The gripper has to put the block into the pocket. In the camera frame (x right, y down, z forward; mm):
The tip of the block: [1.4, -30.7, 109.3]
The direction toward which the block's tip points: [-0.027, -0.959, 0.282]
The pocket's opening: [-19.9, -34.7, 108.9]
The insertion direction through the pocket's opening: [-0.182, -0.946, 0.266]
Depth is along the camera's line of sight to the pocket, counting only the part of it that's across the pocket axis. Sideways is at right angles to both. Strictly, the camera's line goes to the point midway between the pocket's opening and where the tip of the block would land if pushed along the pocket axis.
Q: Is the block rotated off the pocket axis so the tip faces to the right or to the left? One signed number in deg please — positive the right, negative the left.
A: 9
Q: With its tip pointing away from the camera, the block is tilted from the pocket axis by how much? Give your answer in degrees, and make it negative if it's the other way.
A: 1
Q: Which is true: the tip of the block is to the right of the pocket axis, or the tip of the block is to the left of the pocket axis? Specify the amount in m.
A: Right, 0.0202 m
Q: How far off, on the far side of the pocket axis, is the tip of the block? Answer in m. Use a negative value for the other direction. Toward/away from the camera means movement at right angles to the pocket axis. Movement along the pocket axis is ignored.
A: 0.0019
